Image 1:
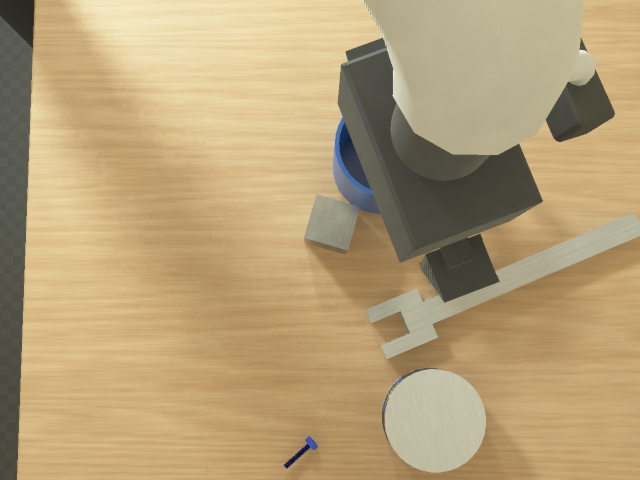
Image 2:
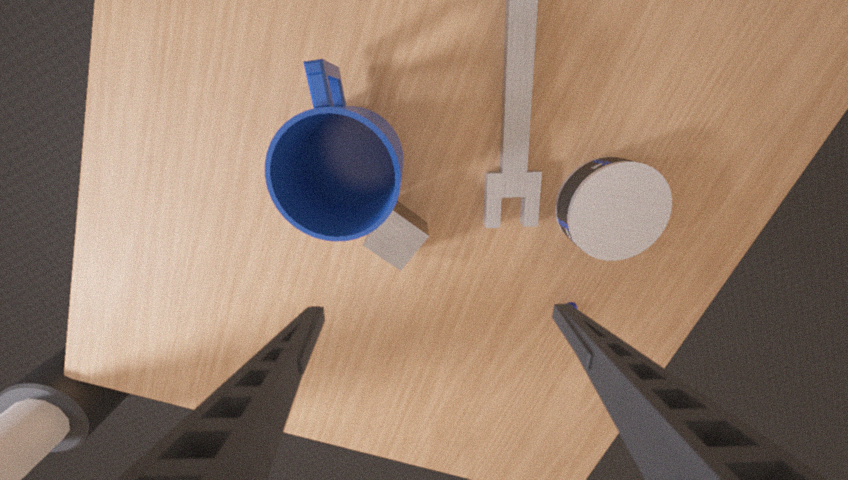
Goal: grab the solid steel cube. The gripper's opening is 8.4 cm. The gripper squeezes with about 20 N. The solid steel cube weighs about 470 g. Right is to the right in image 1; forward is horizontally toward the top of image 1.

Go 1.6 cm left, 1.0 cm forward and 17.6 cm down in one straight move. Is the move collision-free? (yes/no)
no
